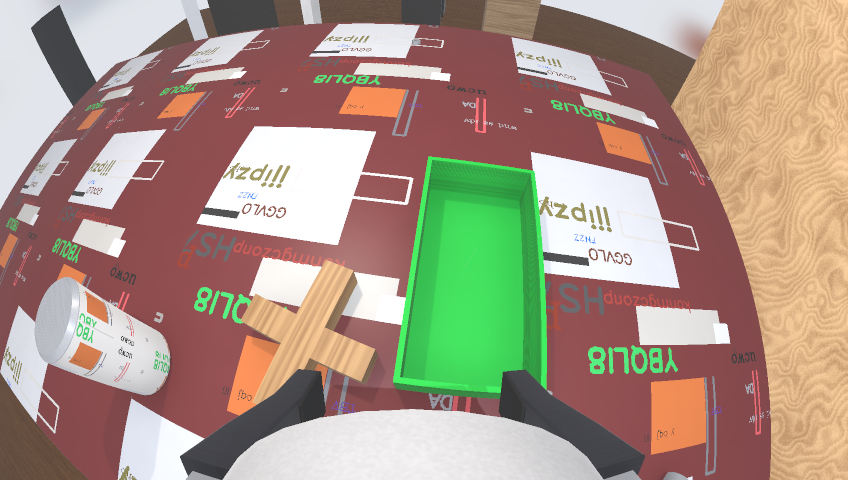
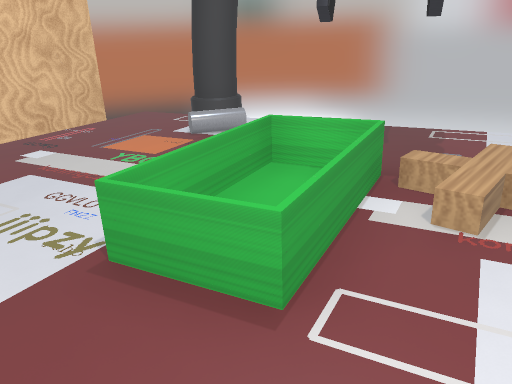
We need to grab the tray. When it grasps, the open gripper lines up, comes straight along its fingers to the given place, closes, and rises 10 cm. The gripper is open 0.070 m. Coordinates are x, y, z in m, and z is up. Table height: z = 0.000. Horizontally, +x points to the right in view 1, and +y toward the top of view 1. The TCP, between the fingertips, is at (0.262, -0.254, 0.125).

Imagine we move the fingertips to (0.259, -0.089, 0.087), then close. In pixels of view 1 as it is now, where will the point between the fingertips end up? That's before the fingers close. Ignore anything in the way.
(411, 156)

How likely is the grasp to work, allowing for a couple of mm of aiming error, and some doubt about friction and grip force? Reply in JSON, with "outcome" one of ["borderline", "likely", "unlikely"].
{"outcome": "unlikely"}

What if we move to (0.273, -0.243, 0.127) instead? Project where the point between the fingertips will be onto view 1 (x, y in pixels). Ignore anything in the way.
(439, 367)

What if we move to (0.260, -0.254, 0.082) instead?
(408, 401)

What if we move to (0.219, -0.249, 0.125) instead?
(304, 378)

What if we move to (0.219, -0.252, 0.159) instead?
(271, 369)
